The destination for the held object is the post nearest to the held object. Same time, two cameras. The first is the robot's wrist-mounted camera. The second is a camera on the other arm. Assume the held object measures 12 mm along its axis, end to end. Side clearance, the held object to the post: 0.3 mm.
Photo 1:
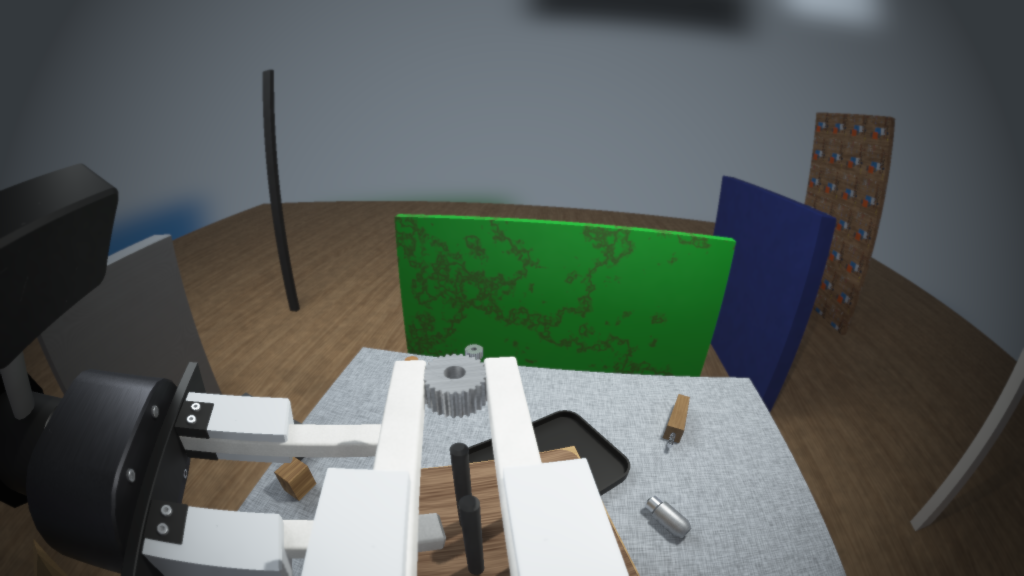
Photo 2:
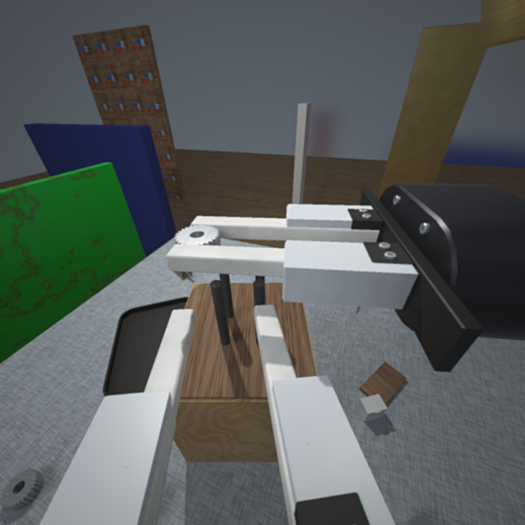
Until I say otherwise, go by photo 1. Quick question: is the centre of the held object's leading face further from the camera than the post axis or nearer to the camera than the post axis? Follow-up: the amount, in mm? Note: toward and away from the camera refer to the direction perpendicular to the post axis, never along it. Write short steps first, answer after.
Photo 1: lower end at (456, 396), post at (458, 446)
Photo 2: lower end at (200, 251), post at (215, 281)
Let g be the gap along the axis, d the offset away from photo 1's camera, and s the offset to the right in photo 1
s ≈ 0.8 mm
In photo 1 it looks 20.2 mm out along the axis: 0.67 g + 0.74 d = 20.2
In photo 2 it looks -5.9 mm across the axis (right is positive): -0.95 d + 0.32 s = -5.9
Solving: g = 23.0 mm, d = 6.5 mm
Answer: 6.5 mm further
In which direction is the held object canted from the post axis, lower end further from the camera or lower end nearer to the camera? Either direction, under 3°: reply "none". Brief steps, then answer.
Lower end at (456, 396)
10 mm back along its center line: (454, 376)
If it were straight, that would be at (454, 376)
The difference has a component of 0.0 px further from the camera
At about 1.57 px/mm, that's 0.0 / 1.57 = 0.0 mm
Its top leans asin(0.0 / 10) = 0° that way
Answer: none
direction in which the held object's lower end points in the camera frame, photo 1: [-0.03, 0.91, 0.41]
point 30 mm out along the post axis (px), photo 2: (209, 242)
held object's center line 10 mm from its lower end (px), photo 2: (197, 237)
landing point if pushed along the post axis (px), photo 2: (206, 280)
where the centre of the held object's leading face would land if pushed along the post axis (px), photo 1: (459, 435)
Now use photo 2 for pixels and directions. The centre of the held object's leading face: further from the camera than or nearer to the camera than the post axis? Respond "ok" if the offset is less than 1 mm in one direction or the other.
further
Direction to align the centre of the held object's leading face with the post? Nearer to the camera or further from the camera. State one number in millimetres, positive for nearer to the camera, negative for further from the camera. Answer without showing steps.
3.0
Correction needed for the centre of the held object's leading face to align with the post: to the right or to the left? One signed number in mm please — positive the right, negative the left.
5.9
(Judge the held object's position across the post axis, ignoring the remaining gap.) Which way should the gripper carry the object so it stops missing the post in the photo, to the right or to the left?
It should carry it to the right.
